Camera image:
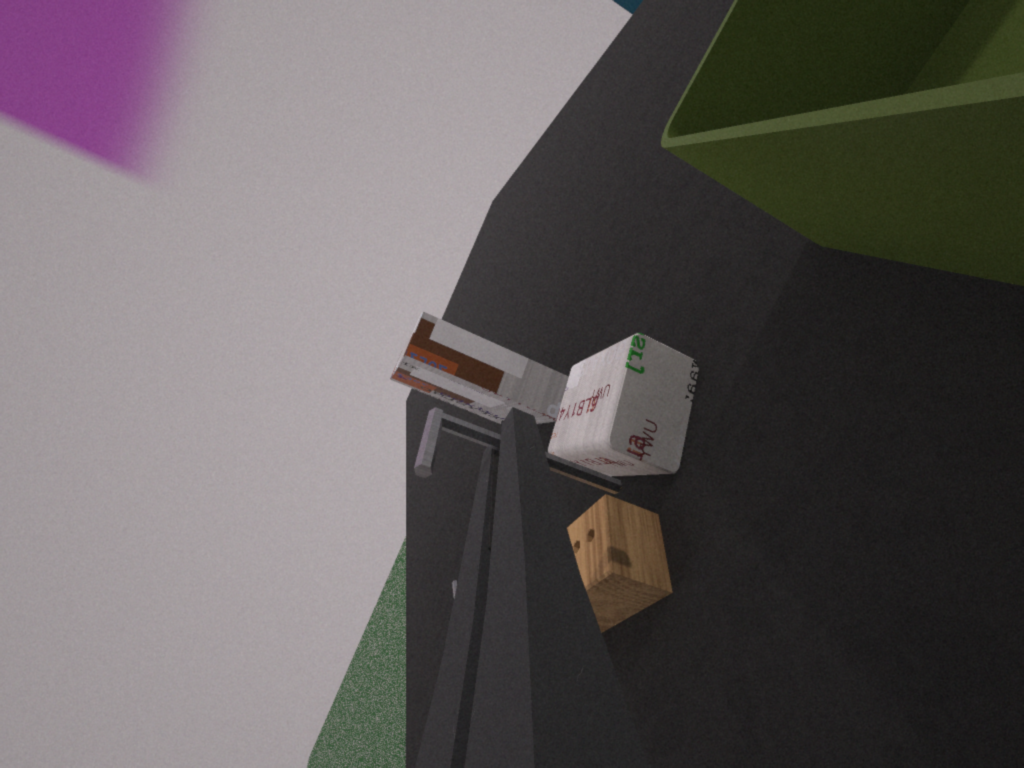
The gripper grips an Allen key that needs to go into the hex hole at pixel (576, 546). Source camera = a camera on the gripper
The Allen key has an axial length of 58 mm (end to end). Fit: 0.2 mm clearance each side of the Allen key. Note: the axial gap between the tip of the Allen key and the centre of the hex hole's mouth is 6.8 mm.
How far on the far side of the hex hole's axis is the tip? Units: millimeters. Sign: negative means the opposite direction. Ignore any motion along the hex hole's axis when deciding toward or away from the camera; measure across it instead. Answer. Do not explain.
-25.9
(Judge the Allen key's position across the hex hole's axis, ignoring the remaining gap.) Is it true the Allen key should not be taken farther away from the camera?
No
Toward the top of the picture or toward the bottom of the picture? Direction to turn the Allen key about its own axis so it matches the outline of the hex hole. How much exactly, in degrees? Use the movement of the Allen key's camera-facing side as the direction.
Hard to tell from this view: probably between 5.0 degrees up and 26.0 degrees down. I'd look again from closer, or from another side.
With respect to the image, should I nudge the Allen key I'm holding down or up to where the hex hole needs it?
down
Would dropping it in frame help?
Yes
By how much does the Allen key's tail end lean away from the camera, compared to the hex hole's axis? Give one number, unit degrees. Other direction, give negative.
1.6
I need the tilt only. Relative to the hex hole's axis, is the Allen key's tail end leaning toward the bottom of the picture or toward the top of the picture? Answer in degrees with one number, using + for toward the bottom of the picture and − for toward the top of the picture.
0.6
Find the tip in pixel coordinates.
x=618, y=487
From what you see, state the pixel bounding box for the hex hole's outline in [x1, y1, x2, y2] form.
[572, 540, 579, 553]
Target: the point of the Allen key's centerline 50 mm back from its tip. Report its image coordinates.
x=455, y=426
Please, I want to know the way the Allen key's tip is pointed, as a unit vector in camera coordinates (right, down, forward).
[0.90, 0.37, 0.23]
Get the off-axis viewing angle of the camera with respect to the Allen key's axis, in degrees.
60.9 degrees
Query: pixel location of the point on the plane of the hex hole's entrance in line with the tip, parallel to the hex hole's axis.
x=638, y=495
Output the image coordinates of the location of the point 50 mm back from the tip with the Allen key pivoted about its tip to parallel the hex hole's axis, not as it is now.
x=456, y=424
